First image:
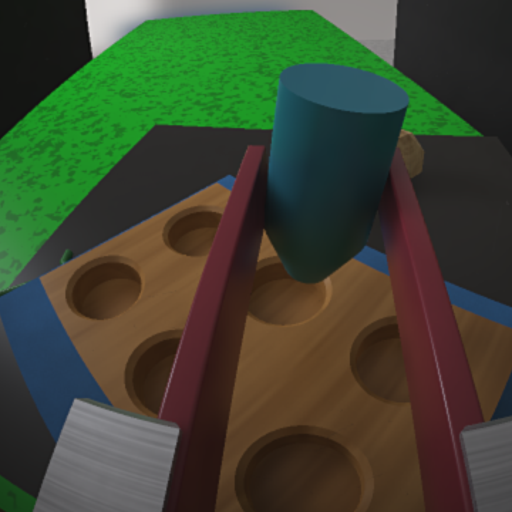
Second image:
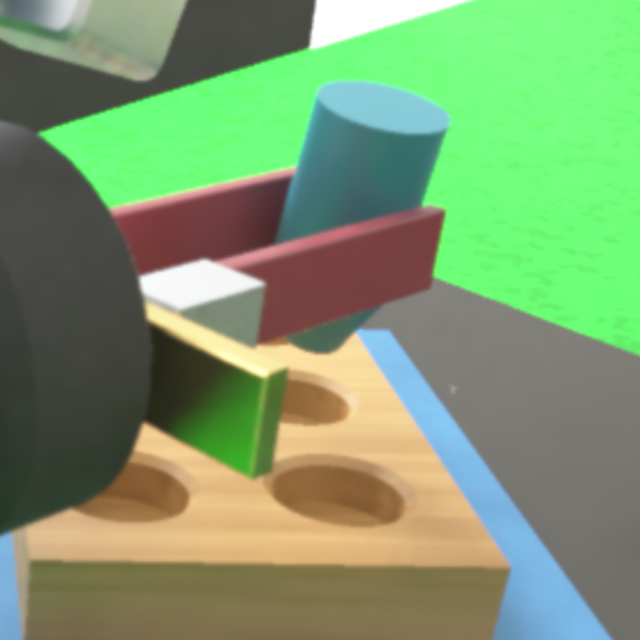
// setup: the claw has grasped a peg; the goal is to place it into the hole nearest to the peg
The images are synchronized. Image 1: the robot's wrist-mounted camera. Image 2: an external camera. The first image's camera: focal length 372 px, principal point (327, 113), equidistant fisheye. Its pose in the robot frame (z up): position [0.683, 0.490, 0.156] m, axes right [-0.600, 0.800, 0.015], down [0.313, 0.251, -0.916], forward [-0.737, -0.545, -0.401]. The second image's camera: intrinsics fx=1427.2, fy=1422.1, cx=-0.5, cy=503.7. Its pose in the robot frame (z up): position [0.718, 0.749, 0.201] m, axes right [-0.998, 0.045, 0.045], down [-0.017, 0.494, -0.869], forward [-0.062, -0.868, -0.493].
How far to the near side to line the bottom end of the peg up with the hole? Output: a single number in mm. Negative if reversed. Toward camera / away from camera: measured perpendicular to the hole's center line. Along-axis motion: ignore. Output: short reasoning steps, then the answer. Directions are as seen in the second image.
The second image: bottom at (311, 339), hole at (291, 395)
The first image: bottom at (307, 266), hole at (283, 288)
Let g be the gap along the axis, d the offset away from the second image's camera, and s the offset to the right in the second image
s ≈ 2.6 mm
In the second image it looks 13.8 mm out along the axis: 0.91 g + 0.41 d = 13.8
In the first image it looks 7.7 mm across the axis (right is positive): -0.46 d + 0.89 s = 7.7
Solving: g = 20.4 mm, d = -11.7 mm
=> -11.7
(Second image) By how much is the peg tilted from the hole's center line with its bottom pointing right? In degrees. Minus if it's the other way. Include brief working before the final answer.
Bottom at (311, 339)
50 mm back along its center line: (373, 140)
If it were straight, that would be at (346, 128)
The difference has a component of 27.4 px right
At about 4.71 px/mm, that's 27.4 / 4.71 = 5.8 mm
Its upper end leans asin(5.8 / 50) = 7° that way, so its bottom points left
=> -7
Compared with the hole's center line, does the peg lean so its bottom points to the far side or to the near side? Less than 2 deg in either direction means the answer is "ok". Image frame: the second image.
Far side
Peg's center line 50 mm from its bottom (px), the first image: (338, 116)
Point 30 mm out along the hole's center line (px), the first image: (278, 225)
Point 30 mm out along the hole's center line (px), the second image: (309, 282)
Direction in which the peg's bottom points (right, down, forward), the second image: [-0.13, 0.79, 0.59]
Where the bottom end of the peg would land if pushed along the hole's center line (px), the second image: (299, 416)
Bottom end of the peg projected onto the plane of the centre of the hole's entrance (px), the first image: (308, 306)
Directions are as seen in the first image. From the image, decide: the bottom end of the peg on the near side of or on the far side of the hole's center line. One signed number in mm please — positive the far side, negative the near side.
-8.6
